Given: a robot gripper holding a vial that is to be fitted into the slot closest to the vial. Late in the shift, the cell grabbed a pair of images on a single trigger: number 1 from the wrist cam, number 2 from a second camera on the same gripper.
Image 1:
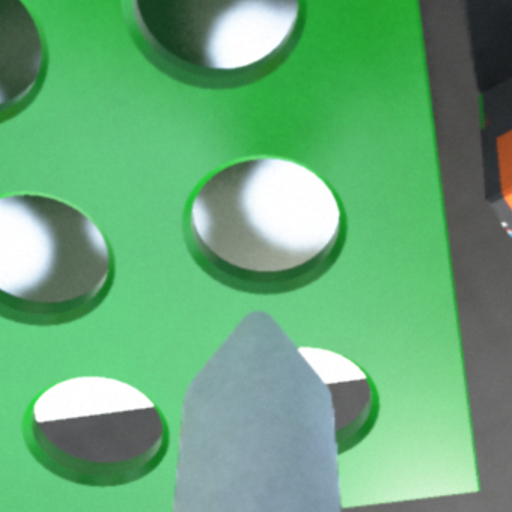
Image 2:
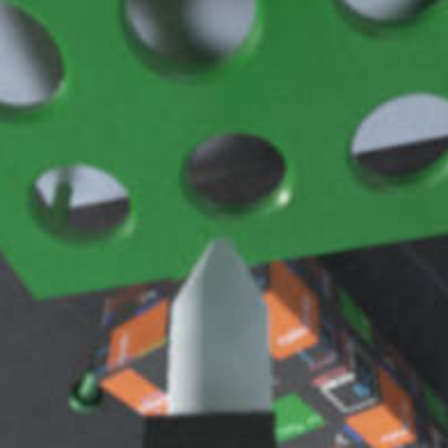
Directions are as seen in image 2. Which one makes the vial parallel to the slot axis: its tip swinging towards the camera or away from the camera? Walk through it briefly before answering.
If it were straight, the vial would be seen about 46° from end-on
It's seen about 48° from end-on
Its back end leans 48 - 46 = 2° away from the camera, so its tip points towards the camera
Answer: away
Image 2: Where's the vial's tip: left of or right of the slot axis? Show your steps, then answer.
Tip at (221, 245), slot at (236, 180)
Gap along the axis ≈ 17.6 mm
Pushed straight in, it lands at (222, 180)
Its miss has a component of 14.7 px left
Scale that way ≈ 5.04 px/mm
Offset = 14.7 / 5.04 = 2.9 mm
Answer: left
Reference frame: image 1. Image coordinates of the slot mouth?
(264, 227)
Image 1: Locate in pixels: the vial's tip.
(258, 324)
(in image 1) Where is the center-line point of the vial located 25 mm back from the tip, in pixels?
(257, 475)
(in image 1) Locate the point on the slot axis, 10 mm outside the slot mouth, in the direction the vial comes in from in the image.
(262, 269)
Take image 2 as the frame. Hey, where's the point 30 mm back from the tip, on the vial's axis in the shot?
(220, 385)
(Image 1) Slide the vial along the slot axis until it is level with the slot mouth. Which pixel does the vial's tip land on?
(262, 245)
